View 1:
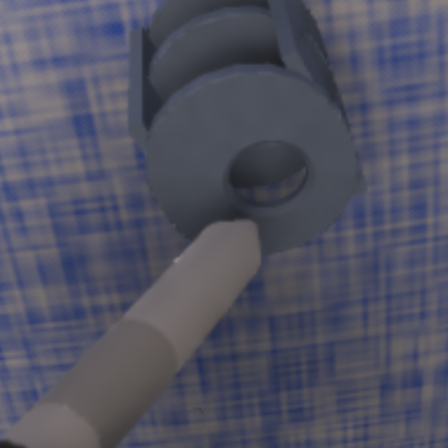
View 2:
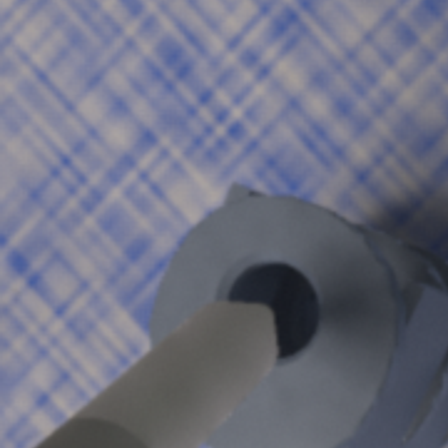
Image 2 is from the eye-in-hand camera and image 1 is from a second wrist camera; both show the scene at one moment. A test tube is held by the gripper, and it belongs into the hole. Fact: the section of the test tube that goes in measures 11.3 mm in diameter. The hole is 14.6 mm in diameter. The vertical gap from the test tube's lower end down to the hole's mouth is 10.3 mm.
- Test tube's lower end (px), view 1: (249, 227)
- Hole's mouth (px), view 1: (268, 179)
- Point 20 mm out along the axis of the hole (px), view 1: (279, 250)
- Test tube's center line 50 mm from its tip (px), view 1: (123, 374)
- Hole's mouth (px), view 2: (269, 309)
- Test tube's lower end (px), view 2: (262, 314)
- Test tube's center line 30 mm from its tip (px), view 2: (166, 406)
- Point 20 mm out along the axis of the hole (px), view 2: (189, 292)
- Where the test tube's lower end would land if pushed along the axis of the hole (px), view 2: (299, 321)
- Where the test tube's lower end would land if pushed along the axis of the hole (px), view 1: (245, 192)
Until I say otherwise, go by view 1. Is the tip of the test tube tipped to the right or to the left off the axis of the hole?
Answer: Right
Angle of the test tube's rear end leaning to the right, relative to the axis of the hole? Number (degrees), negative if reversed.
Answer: -22.4
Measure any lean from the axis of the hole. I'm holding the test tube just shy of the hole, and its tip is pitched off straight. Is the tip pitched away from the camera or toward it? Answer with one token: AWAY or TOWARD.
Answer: AWAY
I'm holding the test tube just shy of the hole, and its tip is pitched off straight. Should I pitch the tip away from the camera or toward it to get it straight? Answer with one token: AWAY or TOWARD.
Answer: TOWARD
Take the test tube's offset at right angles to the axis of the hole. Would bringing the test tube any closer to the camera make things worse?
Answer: No
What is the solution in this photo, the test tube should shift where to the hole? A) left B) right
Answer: B
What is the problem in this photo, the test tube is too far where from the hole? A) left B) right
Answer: A
